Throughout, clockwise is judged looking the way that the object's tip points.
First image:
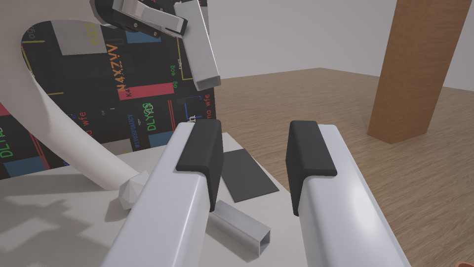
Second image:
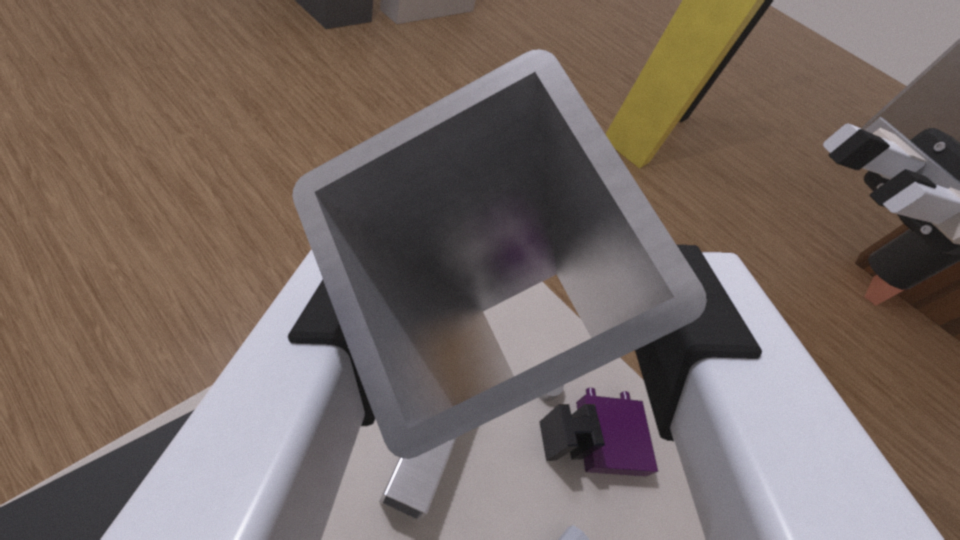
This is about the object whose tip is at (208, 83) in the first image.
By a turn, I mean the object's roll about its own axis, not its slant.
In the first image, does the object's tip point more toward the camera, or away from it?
Toward

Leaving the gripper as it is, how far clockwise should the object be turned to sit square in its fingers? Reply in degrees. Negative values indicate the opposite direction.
28
